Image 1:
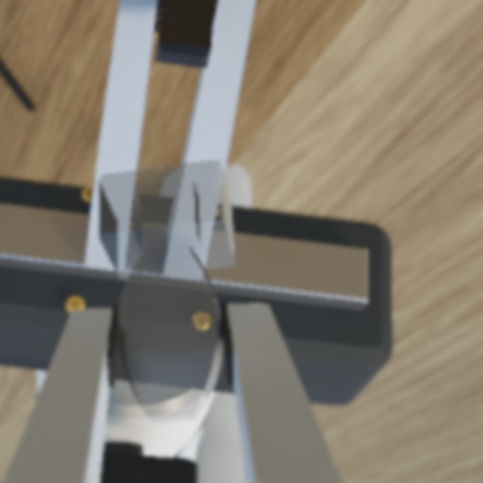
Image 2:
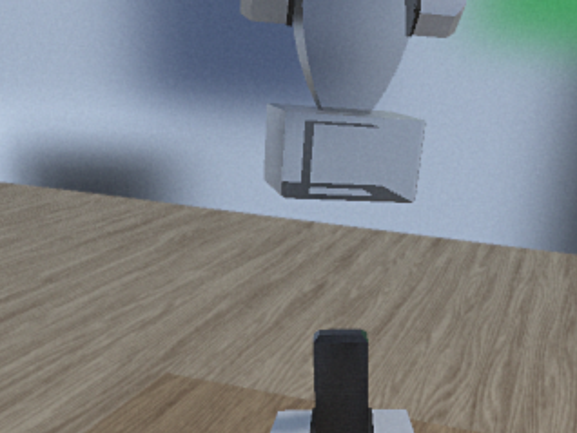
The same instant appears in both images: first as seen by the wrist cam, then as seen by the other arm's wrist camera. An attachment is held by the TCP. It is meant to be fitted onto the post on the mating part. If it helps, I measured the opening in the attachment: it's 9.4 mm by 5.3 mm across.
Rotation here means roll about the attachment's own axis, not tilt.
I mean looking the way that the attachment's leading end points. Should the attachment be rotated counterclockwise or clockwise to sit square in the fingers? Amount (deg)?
Clockwise, 9°
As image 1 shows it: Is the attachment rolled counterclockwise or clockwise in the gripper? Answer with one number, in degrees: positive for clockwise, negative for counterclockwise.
-9
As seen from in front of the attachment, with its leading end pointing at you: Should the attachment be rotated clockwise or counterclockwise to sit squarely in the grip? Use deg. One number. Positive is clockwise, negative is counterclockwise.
-9
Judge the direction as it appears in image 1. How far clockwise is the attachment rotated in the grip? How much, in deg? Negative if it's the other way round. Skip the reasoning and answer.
-9
